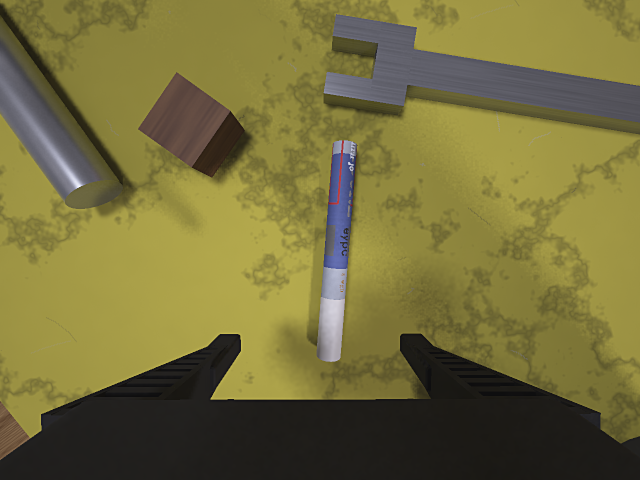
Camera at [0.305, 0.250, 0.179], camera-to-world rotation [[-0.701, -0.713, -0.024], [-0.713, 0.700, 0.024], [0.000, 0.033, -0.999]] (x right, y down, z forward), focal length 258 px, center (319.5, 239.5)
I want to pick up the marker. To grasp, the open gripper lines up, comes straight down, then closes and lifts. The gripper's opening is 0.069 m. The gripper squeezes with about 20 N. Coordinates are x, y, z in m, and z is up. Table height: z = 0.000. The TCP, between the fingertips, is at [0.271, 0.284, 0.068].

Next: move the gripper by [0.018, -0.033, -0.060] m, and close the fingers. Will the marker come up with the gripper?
Yes.
